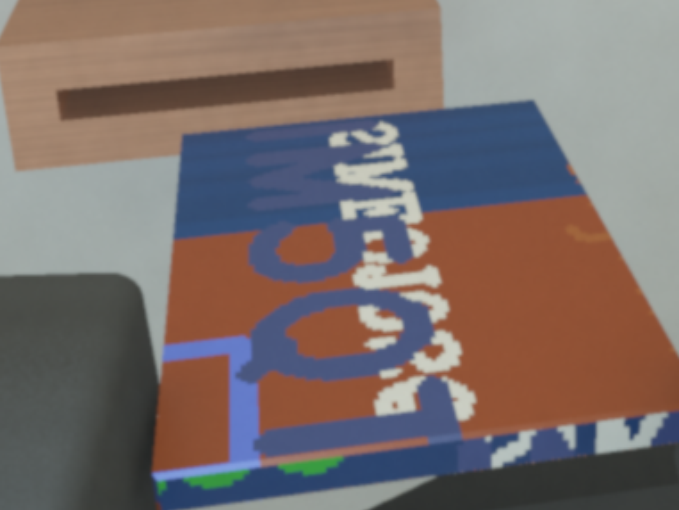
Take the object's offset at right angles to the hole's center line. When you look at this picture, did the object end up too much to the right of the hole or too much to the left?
right
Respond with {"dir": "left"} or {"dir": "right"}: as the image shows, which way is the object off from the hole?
{"dir": "right"}
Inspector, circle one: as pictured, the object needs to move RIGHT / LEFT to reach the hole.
Left
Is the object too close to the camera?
No.
